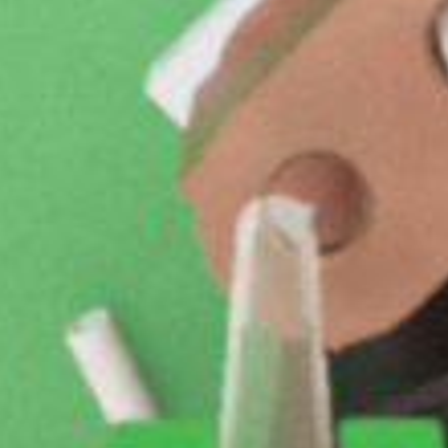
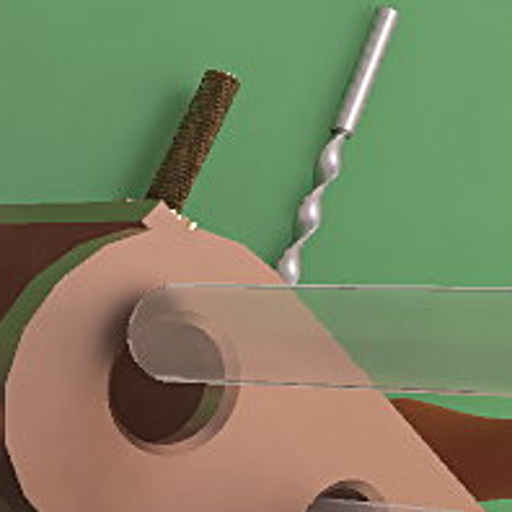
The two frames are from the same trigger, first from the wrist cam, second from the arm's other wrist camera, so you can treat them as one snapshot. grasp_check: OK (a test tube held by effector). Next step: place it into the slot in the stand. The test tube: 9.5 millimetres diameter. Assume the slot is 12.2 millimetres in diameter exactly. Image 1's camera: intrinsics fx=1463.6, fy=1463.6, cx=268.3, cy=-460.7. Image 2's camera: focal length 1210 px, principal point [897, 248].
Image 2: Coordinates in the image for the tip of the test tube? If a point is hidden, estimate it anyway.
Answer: [167, 332]

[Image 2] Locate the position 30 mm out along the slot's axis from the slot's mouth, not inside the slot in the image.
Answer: [415, 395]

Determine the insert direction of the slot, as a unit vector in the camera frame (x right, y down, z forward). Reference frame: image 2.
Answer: [-0.93, 0.00, 0.37]

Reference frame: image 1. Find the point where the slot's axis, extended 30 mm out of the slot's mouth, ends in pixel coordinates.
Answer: [325, 323]

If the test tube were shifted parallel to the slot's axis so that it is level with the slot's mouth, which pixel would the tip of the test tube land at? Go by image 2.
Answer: [156, 331]

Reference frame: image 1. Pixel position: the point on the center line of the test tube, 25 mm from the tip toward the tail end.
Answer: [276, 310]

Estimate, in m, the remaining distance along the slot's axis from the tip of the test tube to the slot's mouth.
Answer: 0.002 m

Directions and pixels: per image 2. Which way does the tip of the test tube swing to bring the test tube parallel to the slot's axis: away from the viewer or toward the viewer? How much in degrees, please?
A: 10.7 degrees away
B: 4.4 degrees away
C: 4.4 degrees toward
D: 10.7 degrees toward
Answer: B

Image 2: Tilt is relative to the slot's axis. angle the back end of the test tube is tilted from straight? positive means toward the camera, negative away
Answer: -4.4°

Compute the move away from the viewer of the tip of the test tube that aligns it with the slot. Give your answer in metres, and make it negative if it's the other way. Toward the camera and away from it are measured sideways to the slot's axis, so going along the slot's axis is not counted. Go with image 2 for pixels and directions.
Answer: 0.003

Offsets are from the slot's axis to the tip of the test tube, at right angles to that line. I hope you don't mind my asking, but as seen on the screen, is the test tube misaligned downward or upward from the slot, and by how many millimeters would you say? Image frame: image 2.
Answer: Upward, 5 mm

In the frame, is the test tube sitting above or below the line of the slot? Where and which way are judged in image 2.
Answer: Above

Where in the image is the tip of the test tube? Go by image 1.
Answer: [275, 232]

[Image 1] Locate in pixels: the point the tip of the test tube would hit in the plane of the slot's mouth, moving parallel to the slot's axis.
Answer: [276, 227]

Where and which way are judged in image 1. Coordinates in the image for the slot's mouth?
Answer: [317, 209]

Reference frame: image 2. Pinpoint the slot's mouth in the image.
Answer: [177, 383]

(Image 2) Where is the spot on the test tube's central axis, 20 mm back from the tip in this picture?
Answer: [336, 336]
